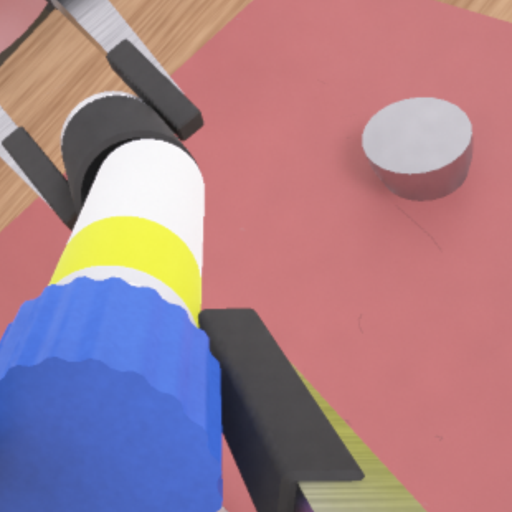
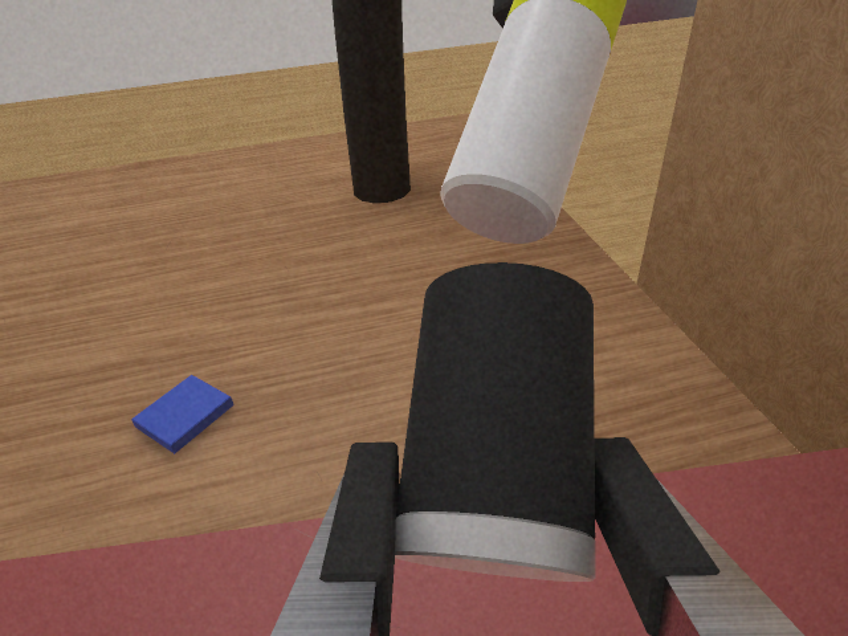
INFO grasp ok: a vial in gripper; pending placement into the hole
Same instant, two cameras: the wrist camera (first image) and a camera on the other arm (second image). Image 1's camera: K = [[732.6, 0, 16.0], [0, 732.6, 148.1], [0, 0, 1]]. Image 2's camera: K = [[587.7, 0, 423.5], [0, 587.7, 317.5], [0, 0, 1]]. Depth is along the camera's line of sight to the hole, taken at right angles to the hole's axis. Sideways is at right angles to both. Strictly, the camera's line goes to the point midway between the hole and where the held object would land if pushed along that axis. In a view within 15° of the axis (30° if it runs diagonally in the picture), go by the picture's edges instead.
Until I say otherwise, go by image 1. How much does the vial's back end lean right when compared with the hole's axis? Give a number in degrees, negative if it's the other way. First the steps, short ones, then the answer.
Tip at (149, 188)
50 mm back along its center line: (113, 347)
If it were straight, that would be at (236, 341)
The difference has a component of 112.2 px left
At about 9.19 px/mm, that's 112.2 / 9.19 = 12.2 mm
Its back end leans asin(12.2 / 50) = 14° that way, so its tip points right
So: -14

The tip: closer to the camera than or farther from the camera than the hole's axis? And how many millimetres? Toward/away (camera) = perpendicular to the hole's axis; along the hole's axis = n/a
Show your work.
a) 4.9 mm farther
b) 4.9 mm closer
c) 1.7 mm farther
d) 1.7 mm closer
Image 1: tip at (149, 188), hole at (137, 192)
Image 2: tip at (494, 215), hole at (507, 306)
Let g be the gap along the axis, d the offset away from image 1's camera, and s the offset to the right in image 1
s ≈ 2.3 mm
In image 1 it looks 0.2 mm out along the axis: 0.37 g + 0.93 d - 0.02 s = 0.2
In image 2 it looks 13.7 mm out along the axis: 0.89 g - 0.46 d - 0.04 s = 13.7
Solving: g = 13.0 mm, d = -4.9 mm
So: b
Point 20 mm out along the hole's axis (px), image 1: (158, 233)
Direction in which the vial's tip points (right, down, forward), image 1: [0.25, -0.30, 0.92]
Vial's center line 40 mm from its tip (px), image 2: (564, 17)
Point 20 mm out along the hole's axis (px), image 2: (513, 198)
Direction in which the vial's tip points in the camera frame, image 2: [-0.33, 0.90, -0.28]
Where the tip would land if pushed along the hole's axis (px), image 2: (489, 290)
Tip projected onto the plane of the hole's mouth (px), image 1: (136, 165)

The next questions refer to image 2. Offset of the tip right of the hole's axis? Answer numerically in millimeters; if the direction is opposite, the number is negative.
-2.8

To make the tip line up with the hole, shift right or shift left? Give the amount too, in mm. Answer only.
Right, 2.8 mm

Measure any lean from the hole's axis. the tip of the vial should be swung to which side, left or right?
right

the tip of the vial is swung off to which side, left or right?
left
